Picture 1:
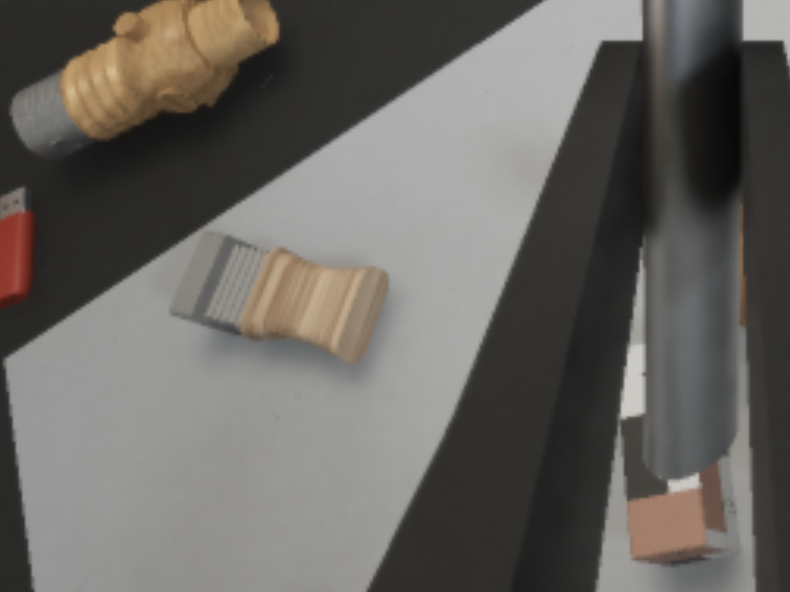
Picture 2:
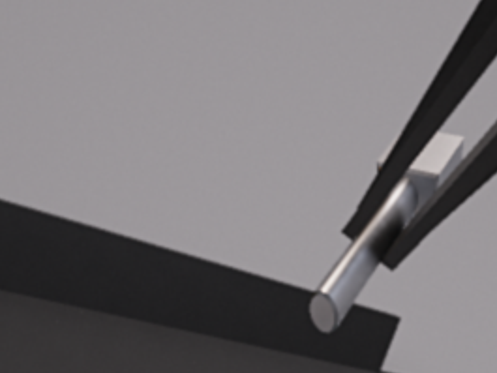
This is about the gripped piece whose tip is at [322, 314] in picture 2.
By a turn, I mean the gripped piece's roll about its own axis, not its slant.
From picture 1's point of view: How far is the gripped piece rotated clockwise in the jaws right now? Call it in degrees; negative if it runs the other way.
32
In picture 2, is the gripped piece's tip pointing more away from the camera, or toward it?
toward
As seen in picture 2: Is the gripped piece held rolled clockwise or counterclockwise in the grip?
counterclockwise
